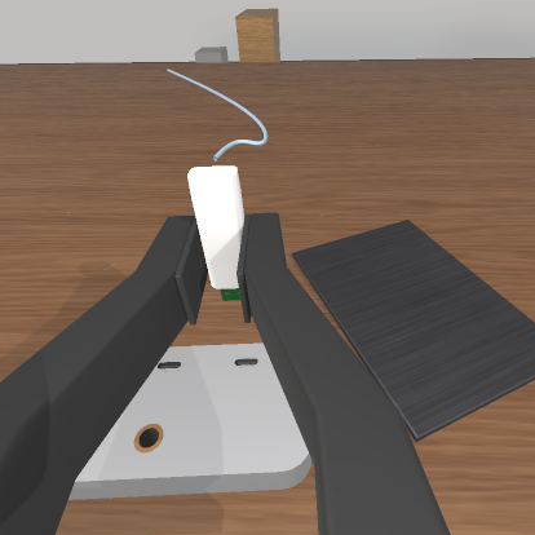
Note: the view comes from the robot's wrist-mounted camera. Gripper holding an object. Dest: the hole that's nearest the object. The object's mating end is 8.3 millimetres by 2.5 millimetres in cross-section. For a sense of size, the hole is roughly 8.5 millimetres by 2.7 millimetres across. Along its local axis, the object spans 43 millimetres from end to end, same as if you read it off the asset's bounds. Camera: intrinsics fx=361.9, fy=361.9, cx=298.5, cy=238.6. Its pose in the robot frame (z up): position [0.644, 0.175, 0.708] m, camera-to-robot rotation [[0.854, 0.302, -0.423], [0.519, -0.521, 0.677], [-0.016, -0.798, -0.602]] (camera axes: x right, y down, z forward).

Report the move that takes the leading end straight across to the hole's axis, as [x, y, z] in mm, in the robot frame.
[0.0, 0.0, 0.0]
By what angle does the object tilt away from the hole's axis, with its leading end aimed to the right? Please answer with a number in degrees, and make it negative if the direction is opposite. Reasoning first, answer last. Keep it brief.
Leading end at [235, 298]
30 mm back along its center line: [220, 217]
If it were straight, that would be at [221, 216]
The difference has a component of 0.5 px to the left
At about 3.94 px/mm, that's 0.5 / 3.94 = 0.1 mm
Its top leans asin(0.1 / 30) = 0° that way
=> 0
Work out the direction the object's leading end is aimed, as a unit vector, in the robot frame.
[0.00, 0.01, -1.00]
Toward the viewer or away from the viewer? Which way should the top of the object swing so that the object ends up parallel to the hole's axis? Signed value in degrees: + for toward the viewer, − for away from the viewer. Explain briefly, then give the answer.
Leading end at [235, 298]
30 mm back along its center line: [220, 217]
If it were straight, that would be at [221, 216]
The difference has a component of 0.4 px toward the viewer
At about 2.09 px/mm, that's 0.4 / 2.09 = 0.2 mm
Its top leans asin(0.2 / 30) = 0° that way
=> 0
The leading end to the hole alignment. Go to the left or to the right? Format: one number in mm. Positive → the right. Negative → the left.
0.0
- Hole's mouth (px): [246, 361]
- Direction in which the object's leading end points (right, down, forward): [0.02, 0.79, 0.61]
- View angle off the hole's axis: 35 degrees
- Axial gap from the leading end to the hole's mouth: 33.2 mm
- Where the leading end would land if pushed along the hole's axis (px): [246, 361]
